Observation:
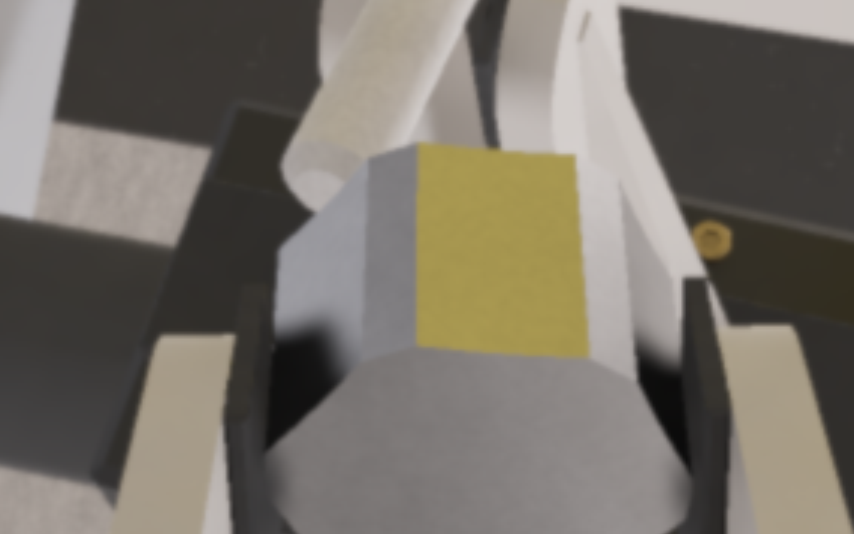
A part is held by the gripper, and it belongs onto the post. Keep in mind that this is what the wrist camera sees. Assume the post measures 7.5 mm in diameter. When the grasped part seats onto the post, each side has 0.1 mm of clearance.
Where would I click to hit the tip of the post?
[323, 193]
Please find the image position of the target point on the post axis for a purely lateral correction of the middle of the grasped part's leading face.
[298, 243]
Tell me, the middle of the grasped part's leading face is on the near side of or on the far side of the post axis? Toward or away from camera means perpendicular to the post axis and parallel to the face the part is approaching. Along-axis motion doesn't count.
near side
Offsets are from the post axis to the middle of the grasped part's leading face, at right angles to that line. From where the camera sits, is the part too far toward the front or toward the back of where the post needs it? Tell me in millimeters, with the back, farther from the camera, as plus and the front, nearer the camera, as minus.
-5 mm
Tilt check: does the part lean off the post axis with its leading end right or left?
left
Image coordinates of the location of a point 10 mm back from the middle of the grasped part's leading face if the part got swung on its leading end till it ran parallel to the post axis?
[428, 386]
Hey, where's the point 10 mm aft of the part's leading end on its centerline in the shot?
[476, 389]
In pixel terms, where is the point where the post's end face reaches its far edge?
[316, 211]
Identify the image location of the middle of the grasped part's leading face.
[474, 278]
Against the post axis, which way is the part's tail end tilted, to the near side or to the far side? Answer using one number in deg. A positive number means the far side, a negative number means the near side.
-7
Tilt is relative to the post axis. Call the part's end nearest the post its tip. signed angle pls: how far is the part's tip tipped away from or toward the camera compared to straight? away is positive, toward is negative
+7°
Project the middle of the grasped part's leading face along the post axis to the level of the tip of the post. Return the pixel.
[496, 226]
